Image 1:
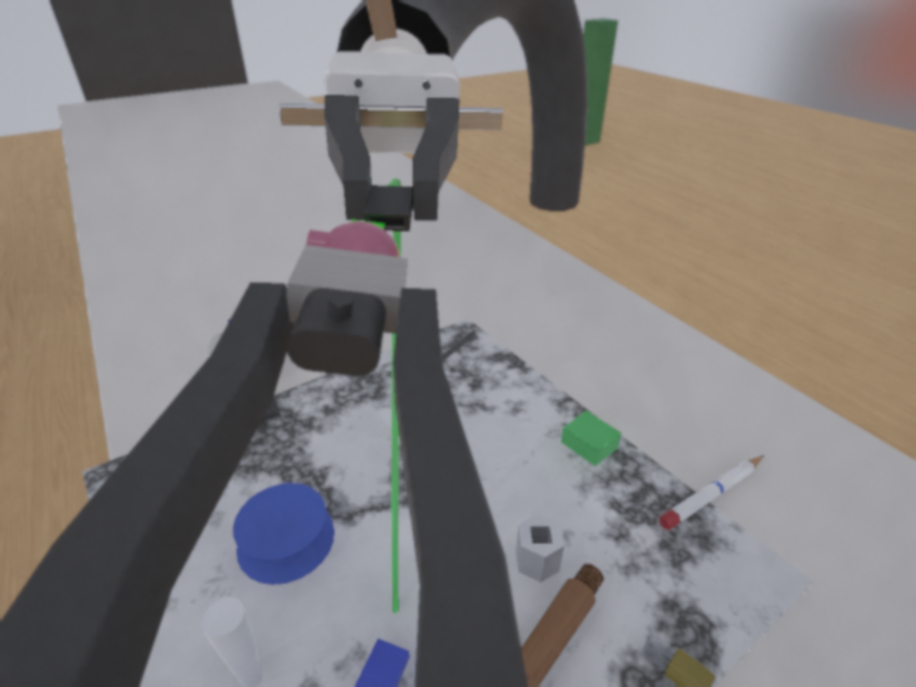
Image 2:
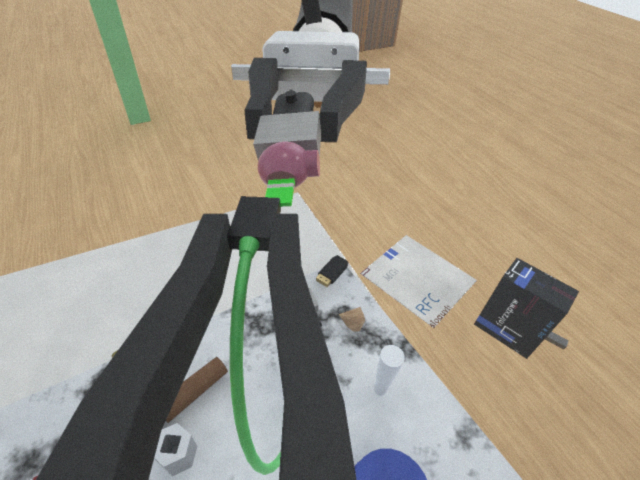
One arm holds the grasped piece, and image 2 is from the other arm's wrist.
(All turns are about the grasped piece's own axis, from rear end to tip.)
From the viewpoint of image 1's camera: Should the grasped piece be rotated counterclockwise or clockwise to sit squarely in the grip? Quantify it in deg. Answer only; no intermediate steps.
6.5° counterclockwise
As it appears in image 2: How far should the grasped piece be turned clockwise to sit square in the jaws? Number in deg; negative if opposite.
6.5
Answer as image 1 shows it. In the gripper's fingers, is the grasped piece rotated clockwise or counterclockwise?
clockwise
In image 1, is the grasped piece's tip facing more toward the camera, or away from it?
away
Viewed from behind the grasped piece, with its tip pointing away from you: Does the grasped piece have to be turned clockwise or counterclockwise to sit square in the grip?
counterclockwise
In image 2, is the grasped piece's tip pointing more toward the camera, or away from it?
toward
